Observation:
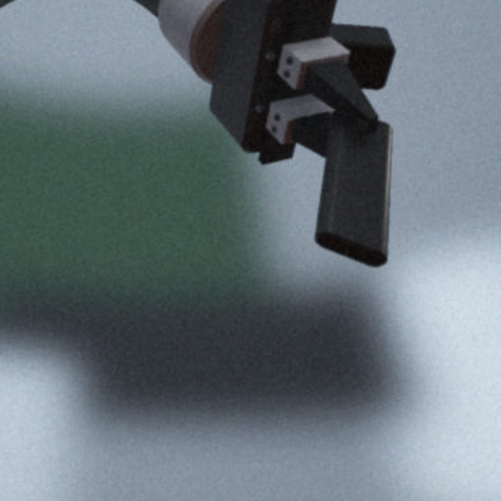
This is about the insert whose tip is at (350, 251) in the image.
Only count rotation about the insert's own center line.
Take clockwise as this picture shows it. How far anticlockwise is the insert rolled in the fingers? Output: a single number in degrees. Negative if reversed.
-10
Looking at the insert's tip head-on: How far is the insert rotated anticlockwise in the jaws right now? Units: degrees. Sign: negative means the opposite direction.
-10
